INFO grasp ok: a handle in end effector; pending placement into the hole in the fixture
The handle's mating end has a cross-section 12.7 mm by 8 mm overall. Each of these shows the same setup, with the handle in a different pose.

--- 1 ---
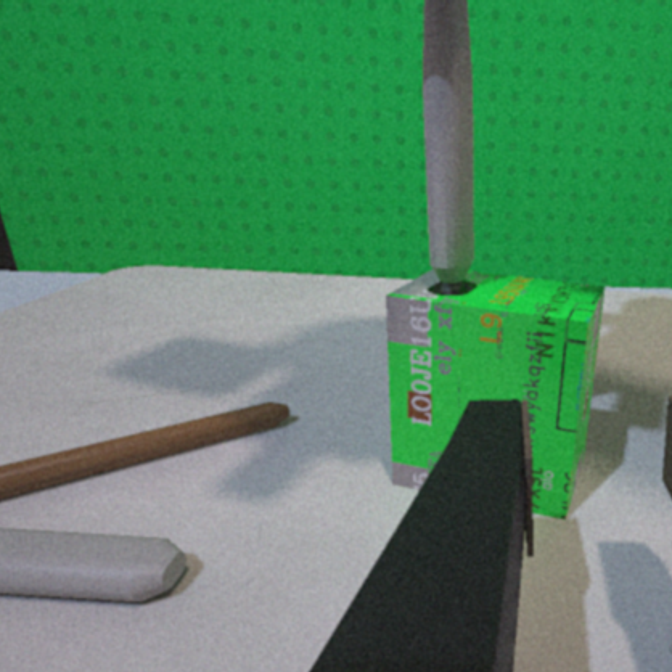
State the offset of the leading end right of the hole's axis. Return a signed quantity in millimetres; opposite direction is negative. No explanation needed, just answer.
0.0

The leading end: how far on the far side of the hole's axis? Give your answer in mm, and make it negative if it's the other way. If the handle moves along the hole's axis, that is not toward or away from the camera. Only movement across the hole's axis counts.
+1.7

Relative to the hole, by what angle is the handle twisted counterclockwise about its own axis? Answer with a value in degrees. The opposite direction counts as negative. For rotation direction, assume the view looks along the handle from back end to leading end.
-2

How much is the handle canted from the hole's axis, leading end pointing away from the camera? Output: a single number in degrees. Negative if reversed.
+2

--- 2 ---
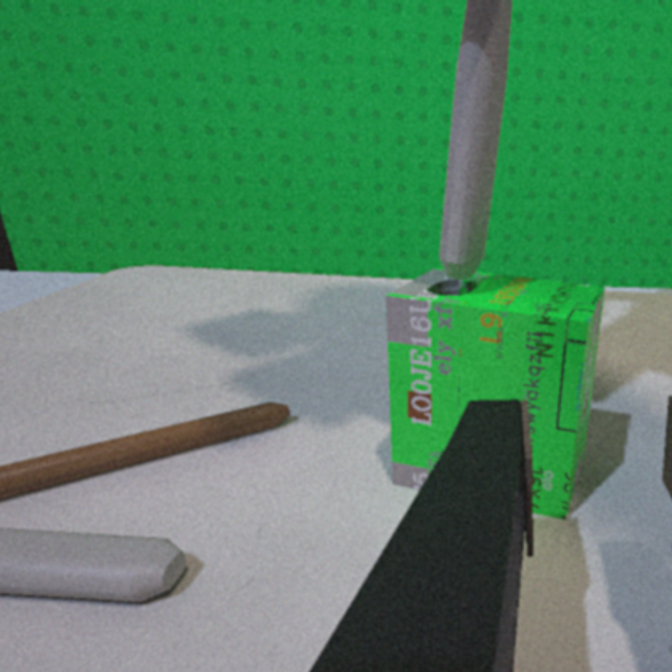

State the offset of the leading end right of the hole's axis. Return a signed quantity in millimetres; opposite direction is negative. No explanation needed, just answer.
+1.6

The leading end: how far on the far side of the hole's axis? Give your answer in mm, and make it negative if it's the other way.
-2.6

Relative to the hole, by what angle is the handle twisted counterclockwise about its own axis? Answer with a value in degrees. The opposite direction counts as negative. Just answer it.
-2

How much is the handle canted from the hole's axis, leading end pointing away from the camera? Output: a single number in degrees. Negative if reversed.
+3

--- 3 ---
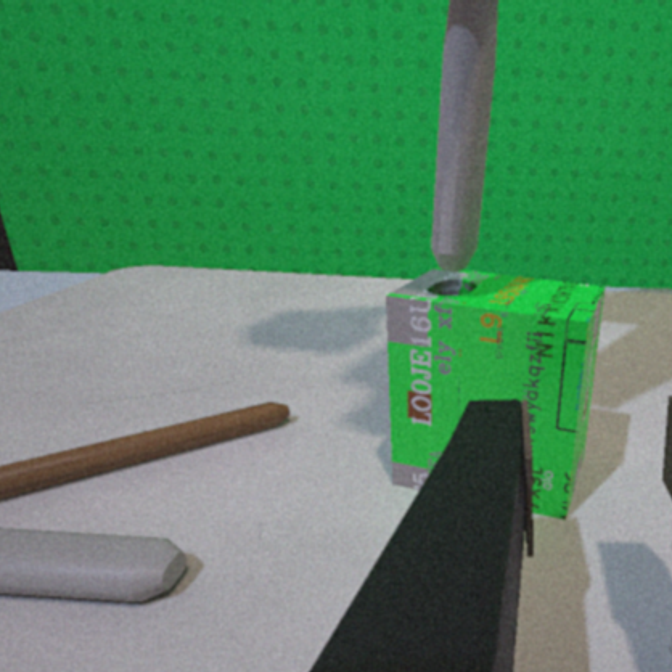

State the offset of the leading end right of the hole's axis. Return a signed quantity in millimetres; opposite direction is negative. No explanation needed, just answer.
+0.1

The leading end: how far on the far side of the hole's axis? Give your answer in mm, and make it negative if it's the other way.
-5.8

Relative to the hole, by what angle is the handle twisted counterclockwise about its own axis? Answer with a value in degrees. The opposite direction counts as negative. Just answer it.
0

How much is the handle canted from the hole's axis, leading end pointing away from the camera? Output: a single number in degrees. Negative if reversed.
+3

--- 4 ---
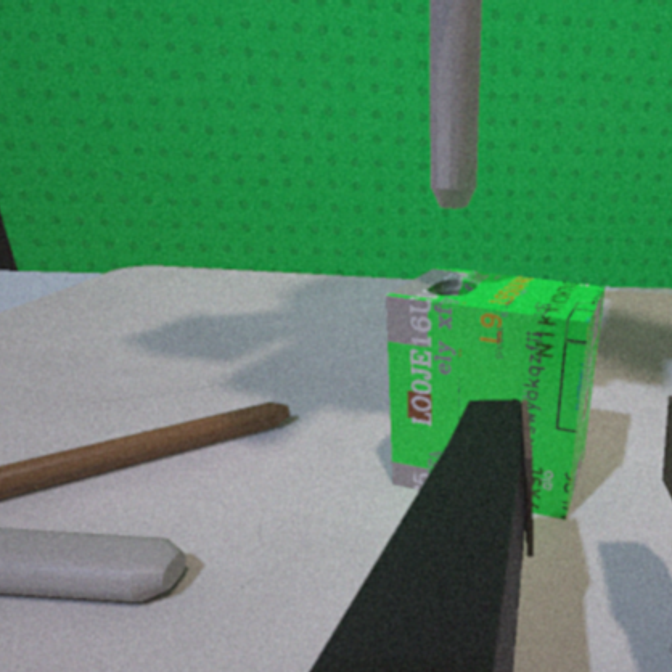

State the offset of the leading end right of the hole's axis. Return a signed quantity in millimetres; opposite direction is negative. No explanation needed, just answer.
0.0

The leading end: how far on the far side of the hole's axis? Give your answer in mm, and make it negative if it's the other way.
0.0

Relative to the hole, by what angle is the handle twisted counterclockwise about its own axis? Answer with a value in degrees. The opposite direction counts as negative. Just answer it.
0

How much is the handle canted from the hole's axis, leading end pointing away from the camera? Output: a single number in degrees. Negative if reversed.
0

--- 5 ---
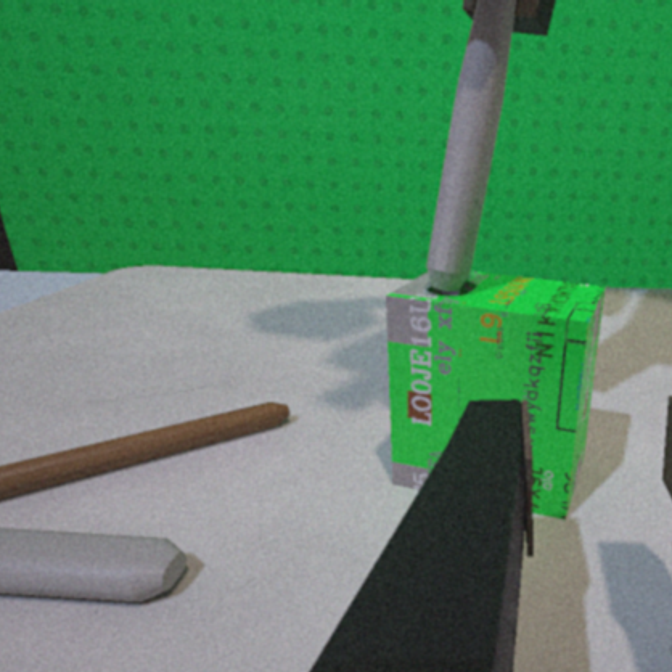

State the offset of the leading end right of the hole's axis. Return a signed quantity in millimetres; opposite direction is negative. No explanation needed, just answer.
-1.6

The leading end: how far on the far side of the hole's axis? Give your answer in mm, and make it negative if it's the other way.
-4.4

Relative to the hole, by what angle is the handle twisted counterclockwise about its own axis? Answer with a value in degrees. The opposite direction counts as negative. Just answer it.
0

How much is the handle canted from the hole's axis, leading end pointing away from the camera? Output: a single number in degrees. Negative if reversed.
-9

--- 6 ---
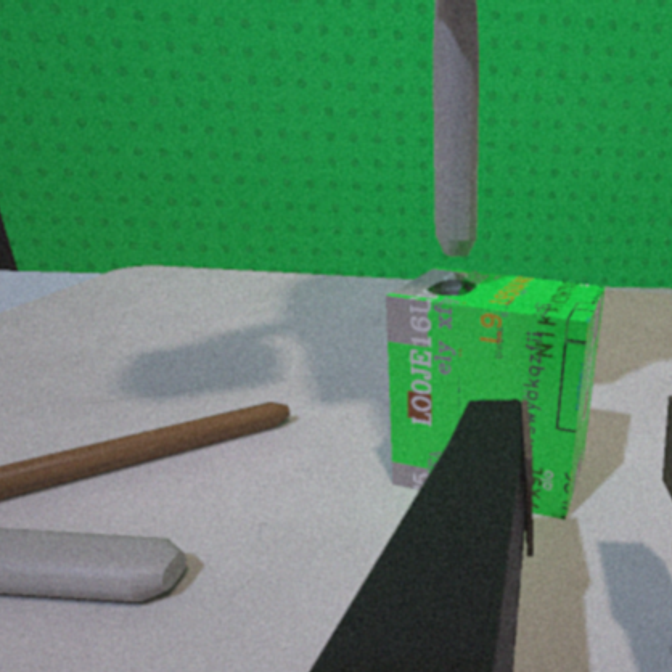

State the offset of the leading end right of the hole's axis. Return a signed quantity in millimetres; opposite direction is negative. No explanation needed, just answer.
+0.6

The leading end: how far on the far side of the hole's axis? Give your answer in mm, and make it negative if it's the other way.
+4.3

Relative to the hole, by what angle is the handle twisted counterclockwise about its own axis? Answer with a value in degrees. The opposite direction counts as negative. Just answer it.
+36

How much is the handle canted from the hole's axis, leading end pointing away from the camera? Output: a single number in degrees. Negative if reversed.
-2

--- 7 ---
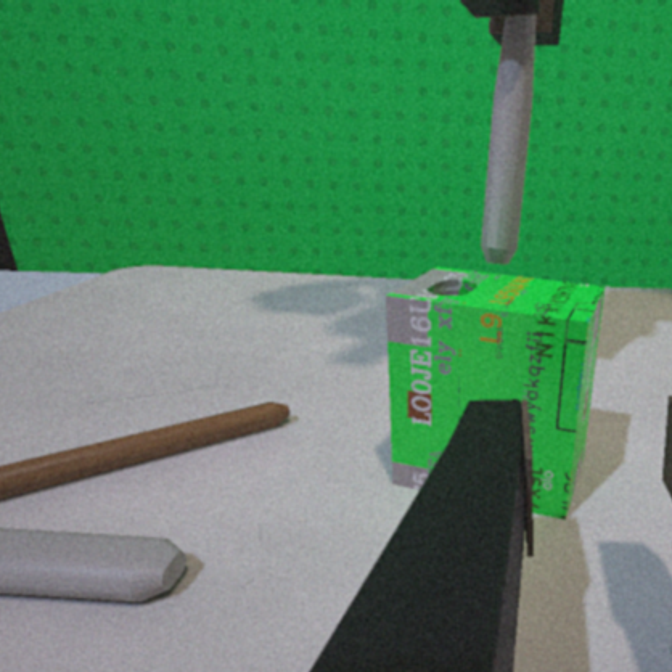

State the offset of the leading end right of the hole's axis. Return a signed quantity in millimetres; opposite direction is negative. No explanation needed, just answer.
+10.8

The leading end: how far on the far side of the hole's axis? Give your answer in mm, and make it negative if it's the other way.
+23.9

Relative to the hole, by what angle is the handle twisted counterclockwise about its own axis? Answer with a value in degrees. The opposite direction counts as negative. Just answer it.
-4

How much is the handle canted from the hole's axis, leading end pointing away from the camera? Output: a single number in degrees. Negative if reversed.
-8

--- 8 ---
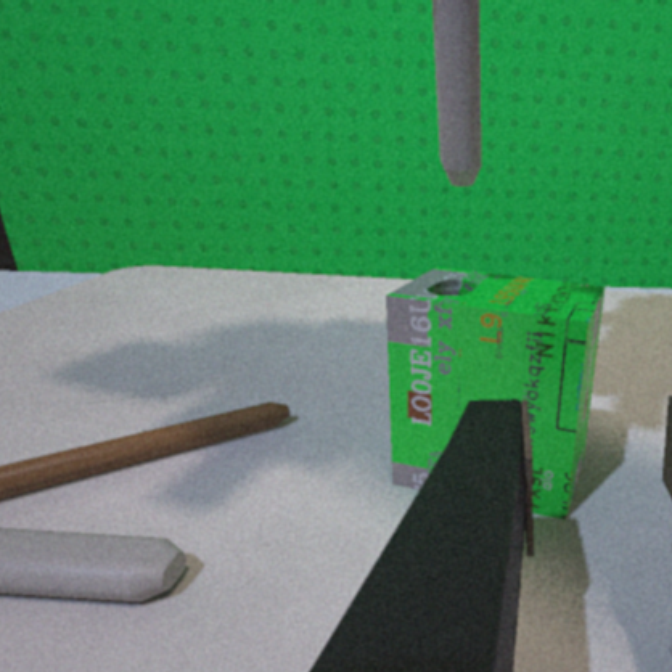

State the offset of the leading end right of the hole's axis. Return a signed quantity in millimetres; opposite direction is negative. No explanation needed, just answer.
+1.5

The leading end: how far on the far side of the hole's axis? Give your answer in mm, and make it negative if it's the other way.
+2.5

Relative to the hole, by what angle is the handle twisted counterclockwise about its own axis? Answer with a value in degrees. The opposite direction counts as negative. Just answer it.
+28

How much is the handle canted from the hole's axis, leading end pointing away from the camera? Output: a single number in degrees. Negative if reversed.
+11
